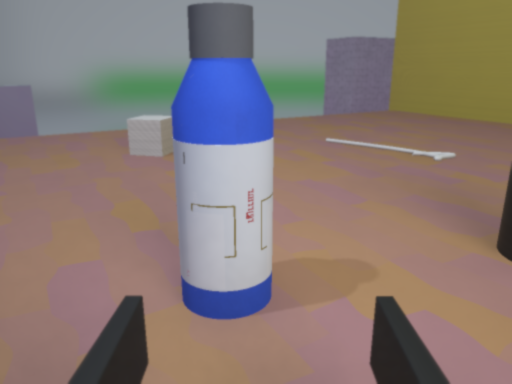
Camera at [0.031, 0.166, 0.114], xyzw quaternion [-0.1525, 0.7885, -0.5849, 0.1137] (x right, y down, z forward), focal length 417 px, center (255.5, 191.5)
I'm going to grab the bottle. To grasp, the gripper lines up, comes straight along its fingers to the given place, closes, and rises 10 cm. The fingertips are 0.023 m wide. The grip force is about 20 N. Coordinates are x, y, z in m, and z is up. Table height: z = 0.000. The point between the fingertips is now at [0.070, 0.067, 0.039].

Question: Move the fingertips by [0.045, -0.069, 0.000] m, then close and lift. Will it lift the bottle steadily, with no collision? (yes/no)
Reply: yes

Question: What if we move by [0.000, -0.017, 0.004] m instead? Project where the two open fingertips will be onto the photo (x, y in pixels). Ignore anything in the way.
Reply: [176, 292] and [379, 292]

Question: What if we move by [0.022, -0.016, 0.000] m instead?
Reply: [121, 291] and [314, 291]
